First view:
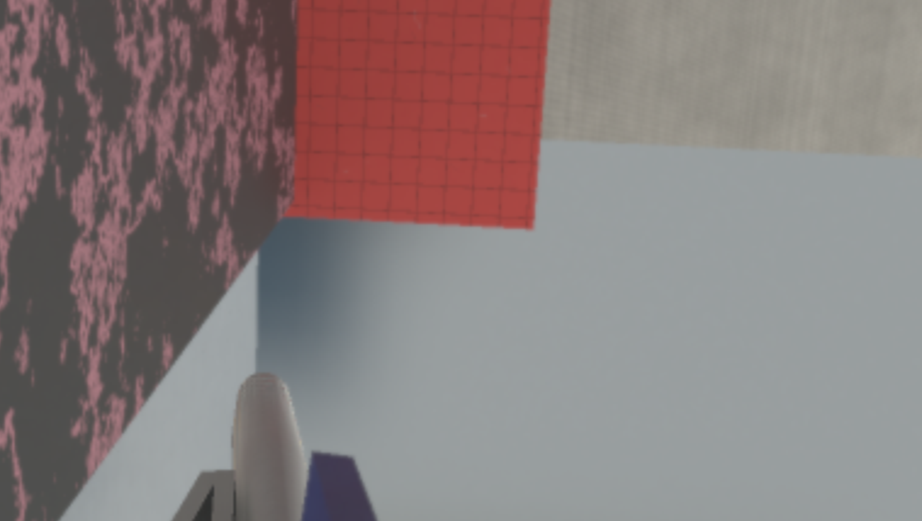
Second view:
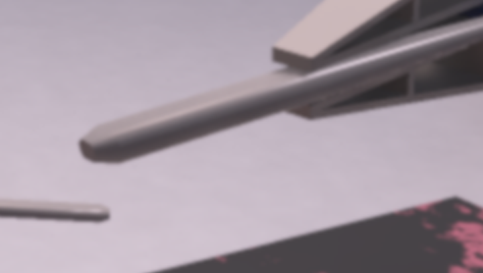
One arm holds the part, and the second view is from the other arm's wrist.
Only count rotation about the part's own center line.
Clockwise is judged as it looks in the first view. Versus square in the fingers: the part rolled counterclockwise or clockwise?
Clockwise
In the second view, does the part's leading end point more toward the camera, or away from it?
Toward
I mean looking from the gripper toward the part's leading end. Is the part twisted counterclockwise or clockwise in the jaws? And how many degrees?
Clockwise, 8°
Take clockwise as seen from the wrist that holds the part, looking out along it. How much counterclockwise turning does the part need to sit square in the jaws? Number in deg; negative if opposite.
8
